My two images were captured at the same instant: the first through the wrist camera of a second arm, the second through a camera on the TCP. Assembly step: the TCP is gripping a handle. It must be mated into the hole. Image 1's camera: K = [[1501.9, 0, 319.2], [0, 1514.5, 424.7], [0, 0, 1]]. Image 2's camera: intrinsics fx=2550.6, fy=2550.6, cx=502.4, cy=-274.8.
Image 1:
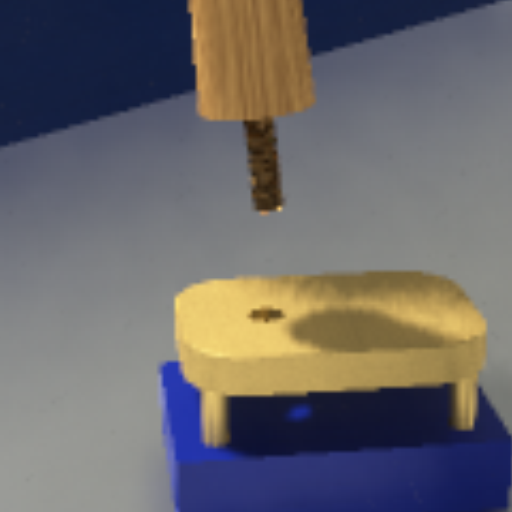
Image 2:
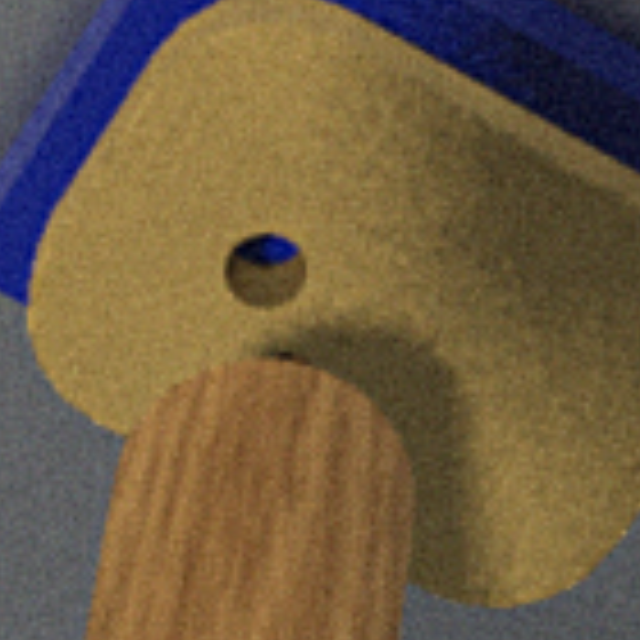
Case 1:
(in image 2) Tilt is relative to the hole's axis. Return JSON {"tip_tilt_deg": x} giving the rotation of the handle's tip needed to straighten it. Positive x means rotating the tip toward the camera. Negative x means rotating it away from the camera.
{"tip_tilt_deg": 4.8}
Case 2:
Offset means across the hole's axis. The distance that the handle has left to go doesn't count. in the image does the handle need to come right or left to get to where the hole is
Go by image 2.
left
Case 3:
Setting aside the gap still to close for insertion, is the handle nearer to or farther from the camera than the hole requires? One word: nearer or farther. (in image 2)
nearer
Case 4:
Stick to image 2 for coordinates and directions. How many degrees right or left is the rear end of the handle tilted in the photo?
3.5° left.
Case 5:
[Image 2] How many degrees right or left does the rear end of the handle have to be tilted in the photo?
3.5° right.
